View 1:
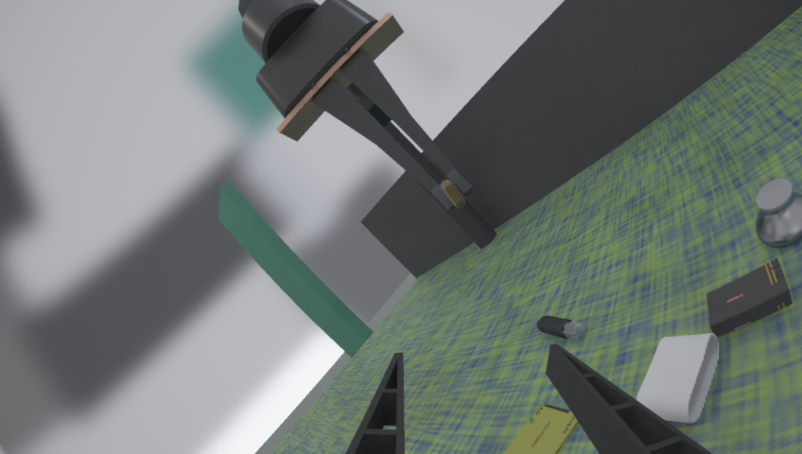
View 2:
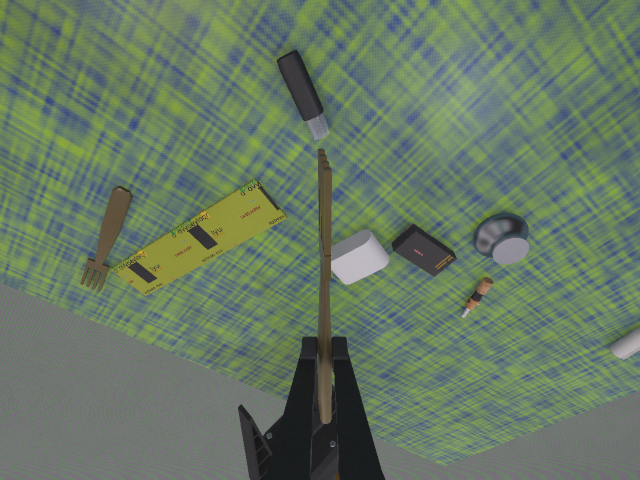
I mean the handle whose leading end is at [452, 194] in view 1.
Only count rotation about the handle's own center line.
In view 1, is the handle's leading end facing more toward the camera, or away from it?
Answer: toward
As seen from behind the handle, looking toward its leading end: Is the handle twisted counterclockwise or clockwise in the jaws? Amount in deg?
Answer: counterclockwise, 6.6 deg
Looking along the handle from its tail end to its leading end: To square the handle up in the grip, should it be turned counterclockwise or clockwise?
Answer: clockwise
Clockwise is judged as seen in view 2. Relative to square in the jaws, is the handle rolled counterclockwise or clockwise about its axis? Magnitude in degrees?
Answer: counterclockwise, 6.6 deg
